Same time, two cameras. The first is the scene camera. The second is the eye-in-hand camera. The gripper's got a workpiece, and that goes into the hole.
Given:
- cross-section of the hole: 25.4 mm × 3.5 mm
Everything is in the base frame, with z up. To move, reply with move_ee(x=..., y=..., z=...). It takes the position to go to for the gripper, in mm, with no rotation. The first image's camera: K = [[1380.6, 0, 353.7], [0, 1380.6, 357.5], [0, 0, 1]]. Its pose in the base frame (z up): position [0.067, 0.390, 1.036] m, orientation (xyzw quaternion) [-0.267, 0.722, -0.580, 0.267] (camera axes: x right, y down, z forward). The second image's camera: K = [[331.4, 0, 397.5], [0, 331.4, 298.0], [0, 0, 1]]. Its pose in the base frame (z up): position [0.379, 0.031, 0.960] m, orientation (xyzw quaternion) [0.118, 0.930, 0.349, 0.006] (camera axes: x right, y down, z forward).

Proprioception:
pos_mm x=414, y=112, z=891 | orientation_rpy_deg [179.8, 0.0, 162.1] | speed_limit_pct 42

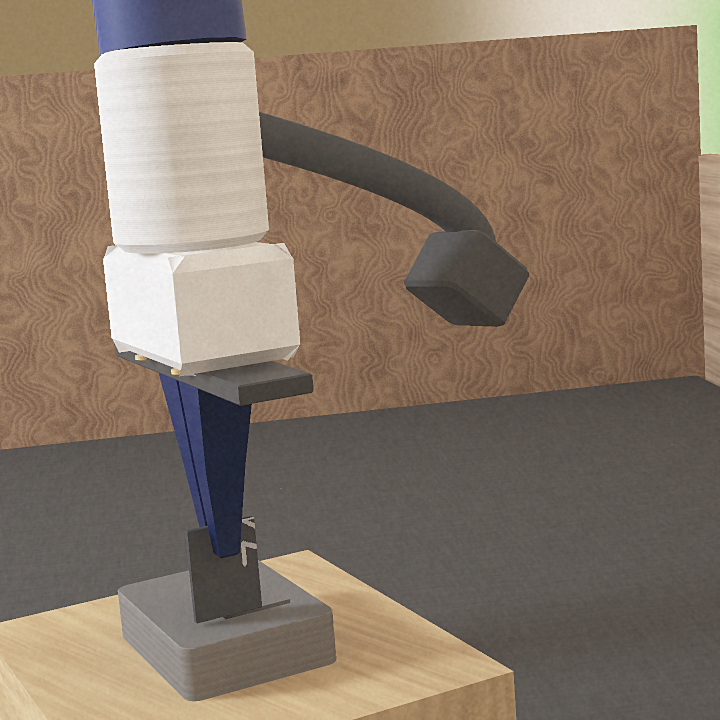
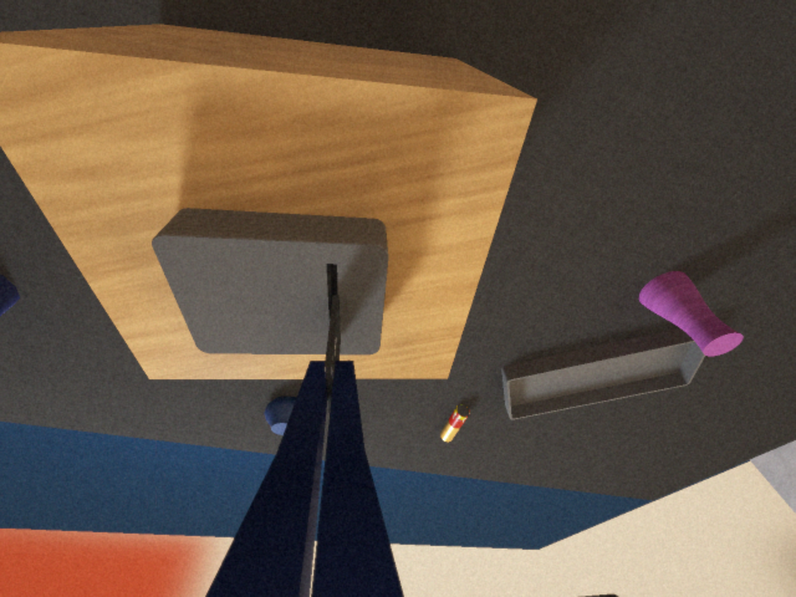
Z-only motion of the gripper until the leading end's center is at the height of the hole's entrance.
move_ee(x=414, y=112, z=890)
